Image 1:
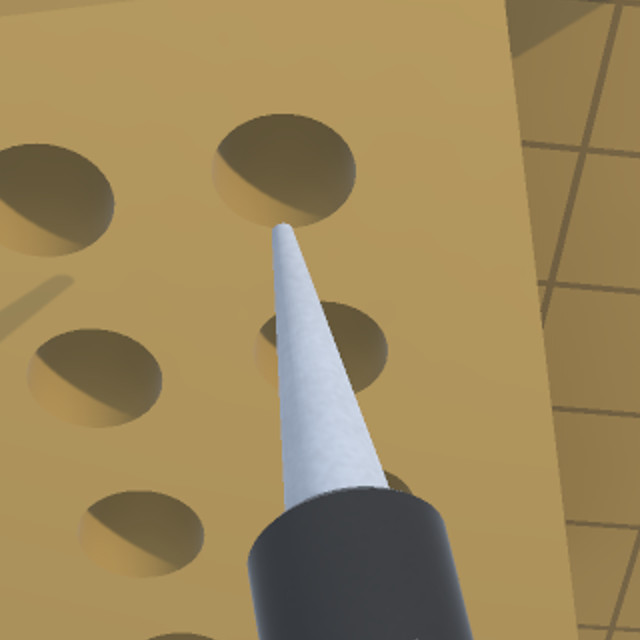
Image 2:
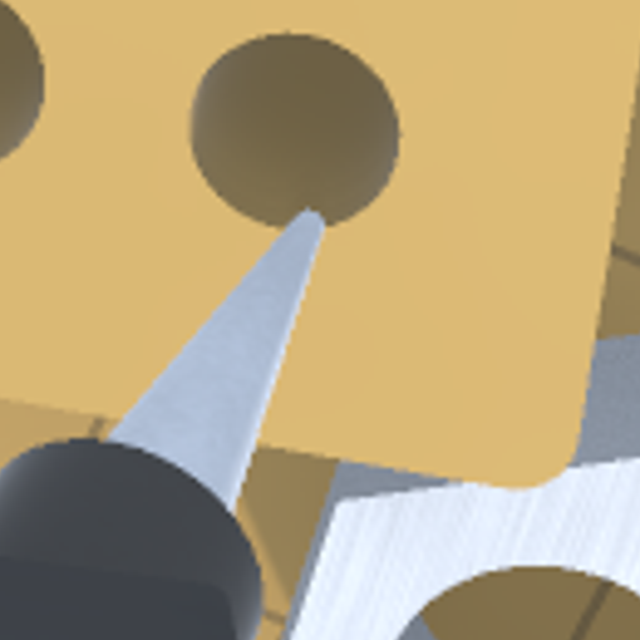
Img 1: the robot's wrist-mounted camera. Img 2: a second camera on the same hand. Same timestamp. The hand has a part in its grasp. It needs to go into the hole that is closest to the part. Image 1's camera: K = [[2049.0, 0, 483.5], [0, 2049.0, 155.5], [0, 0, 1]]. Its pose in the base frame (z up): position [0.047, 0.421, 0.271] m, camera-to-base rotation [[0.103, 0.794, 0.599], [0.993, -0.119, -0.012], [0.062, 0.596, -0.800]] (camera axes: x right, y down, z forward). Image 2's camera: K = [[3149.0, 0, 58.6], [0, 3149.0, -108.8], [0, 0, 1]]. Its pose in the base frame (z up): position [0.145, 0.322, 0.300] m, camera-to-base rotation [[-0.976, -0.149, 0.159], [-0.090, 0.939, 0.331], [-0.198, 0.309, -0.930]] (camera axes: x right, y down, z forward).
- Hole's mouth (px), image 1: (283, 172)
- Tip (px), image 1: (281, 230)
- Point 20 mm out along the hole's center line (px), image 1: (280, 315)
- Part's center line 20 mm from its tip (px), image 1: (318, 408)
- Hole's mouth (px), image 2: (293, 132)
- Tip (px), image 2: (310, 223)
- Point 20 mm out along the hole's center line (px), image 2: (247, 267)
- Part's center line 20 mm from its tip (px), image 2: (204, 411)
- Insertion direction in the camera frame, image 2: [0.20, -0.31, 0.93]
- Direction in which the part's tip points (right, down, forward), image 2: [0.35, -0.41, 0.84]
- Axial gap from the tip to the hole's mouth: 12 mm
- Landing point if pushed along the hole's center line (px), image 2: (333, 145)
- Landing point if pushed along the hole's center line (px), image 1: (284, 149)
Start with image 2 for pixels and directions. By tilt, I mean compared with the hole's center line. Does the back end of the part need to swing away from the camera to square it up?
No
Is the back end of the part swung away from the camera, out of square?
Yes
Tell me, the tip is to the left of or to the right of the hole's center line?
Right
